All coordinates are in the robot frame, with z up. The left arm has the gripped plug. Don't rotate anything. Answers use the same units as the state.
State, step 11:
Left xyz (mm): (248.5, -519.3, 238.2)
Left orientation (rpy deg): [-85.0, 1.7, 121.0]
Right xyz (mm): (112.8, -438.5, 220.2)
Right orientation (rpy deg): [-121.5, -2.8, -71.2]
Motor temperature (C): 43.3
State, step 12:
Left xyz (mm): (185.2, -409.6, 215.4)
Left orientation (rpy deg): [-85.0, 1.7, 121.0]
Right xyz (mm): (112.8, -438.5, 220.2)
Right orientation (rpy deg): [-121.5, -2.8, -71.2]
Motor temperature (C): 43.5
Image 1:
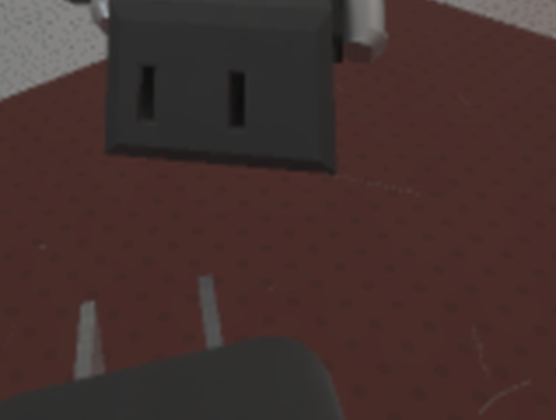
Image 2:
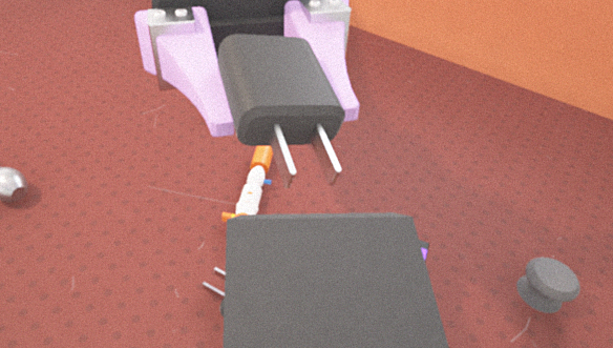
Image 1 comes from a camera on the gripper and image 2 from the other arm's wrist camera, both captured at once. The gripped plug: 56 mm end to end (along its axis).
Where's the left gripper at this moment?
(185.2, -409.6, 215.4)

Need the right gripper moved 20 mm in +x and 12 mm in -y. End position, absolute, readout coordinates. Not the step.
(132.8, -450.5, 220.2)

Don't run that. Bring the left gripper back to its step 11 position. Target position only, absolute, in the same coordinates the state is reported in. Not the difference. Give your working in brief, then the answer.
Now at (185.2, -409.6, 215.4)
Move by (63.3, -109.7, 22.8)
x: 185.2 + 63.3 = 248.5
y: -409.6 - 109.7 = -519.3
z: 215.4 + 22.8 = 238.2
Answer: (248.5, -519.3, 238.2)
